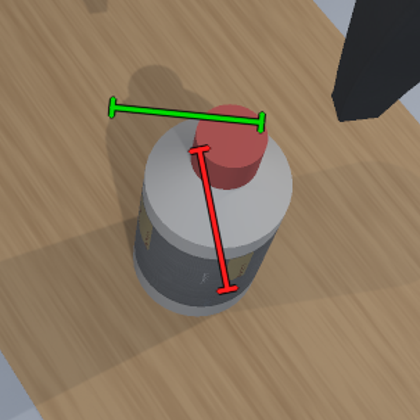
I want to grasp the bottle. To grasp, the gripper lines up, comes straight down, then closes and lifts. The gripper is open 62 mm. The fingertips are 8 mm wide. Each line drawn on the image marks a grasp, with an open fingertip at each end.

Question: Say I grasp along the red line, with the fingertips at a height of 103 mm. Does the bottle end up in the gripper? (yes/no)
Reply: no
